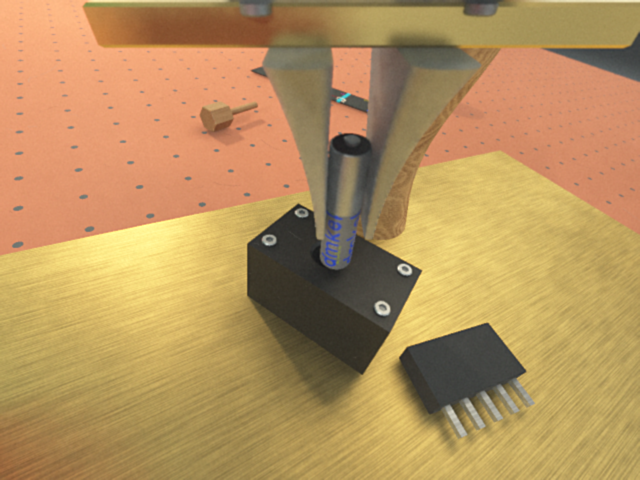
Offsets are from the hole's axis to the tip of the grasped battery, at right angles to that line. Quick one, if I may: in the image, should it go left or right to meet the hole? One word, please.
left
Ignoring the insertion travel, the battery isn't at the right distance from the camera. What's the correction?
Move it farther from the camera.
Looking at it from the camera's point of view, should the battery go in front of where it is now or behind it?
behind
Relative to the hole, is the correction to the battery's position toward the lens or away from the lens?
Away from the lens
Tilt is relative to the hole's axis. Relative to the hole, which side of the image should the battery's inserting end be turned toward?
Left
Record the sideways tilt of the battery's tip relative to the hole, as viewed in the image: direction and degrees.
Right, 5°
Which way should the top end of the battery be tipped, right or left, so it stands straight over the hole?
It should be tipped right.
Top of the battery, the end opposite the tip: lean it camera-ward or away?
Away
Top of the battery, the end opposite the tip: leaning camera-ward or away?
Camera-ward
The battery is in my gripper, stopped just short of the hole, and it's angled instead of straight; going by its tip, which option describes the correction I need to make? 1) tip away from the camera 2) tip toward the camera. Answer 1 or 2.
2
